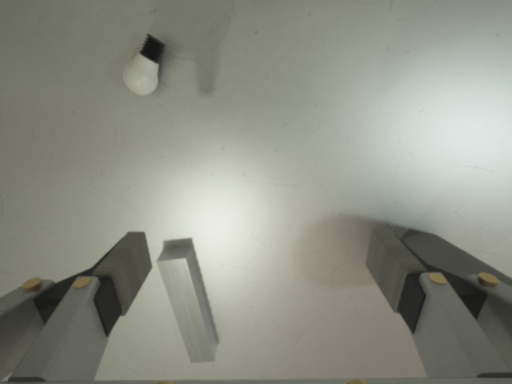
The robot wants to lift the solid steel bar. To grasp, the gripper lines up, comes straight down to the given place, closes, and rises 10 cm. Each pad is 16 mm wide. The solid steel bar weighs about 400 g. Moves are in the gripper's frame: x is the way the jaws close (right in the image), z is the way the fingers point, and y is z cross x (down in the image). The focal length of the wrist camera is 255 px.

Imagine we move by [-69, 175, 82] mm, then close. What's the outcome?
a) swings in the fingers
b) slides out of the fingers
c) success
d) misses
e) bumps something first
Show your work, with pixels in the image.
Open fingertips: [143, 348] and [237, 347]
Their height above the table: 12 mm
Way in: clear.
The fingers overlap it by 5 mm from their tips.
Width at the pads: 24 mm
Once gripped, the pads press on it head-on.
Weight: about 400 g
Center of mass: [190, 309], 48 mm horizontally from the middle of where it's gripped
The pads can hold that.
Answer: c
